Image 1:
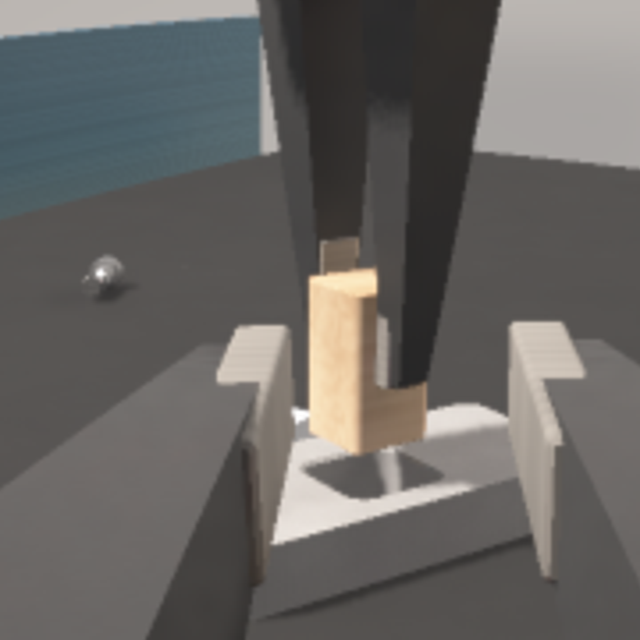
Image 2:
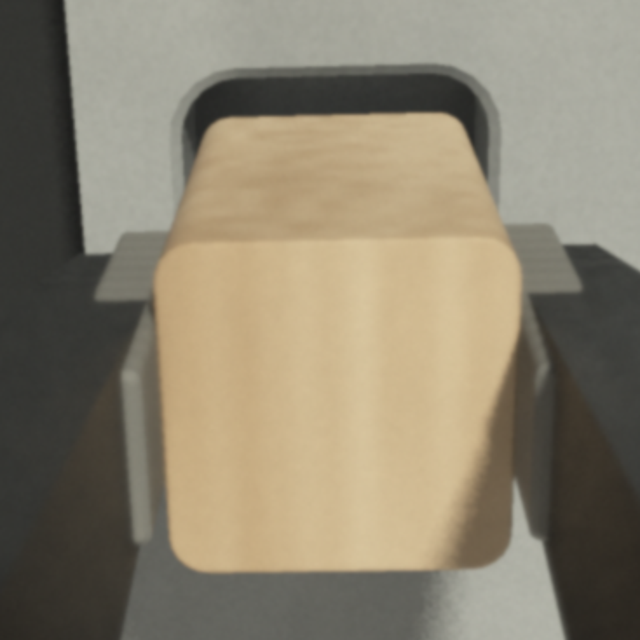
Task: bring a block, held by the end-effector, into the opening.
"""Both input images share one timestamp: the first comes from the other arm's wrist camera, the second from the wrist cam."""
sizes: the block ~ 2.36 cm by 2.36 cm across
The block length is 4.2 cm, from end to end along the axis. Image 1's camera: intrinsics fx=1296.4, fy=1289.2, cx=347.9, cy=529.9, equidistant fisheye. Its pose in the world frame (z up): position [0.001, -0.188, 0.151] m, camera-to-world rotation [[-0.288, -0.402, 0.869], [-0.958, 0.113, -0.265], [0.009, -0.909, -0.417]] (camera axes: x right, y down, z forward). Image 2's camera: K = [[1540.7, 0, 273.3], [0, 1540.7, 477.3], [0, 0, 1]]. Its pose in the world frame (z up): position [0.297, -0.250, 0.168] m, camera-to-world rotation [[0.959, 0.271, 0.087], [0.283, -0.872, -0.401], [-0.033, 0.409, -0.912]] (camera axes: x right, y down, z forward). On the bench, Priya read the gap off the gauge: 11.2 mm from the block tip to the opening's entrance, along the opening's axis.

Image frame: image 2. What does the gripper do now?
It's lined up and straight, so push it straight in.
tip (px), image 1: (367, 433)
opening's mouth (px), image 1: (371, 471)
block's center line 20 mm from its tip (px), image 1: (368, 362)
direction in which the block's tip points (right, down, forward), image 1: [-0.01, 0.91, 0.42]
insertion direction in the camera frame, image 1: [-0.01, 0.91, 0.42]
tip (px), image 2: (335, 245)
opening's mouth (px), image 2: (335, 231)
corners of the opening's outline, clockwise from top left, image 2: (177, 81), (491, 73), (483, 370), (193, 375)
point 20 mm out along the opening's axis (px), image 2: (336, 291)
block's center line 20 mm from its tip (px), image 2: (336, 313)
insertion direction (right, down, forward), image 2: [0.03, -0.41, 0.91]
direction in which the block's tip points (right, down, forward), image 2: [0.03, -0.41, 0.91]
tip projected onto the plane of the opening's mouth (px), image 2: (334, 214)
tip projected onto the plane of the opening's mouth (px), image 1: (366, 472)

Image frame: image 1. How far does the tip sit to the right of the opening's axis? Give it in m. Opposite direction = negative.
-0.0013

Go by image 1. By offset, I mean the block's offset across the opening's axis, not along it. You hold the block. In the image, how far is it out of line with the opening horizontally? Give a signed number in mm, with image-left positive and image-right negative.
+1.3 mm
